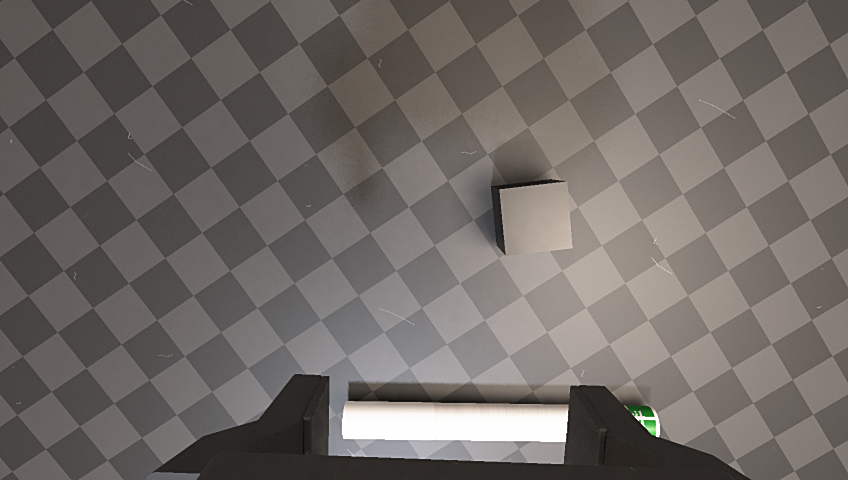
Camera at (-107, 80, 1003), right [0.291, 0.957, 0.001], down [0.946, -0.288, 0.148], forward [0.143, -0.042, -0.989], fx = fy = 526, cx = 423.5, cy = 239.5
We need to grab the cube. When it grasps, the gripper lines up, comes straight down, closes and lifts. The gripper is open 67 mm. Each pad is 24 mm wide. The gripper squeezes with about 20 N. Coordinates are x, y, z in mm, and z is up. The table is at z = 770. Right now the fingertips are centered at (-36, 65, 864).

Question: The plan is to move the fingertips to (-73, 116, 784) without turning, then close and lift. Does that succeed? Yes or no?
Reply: Yes
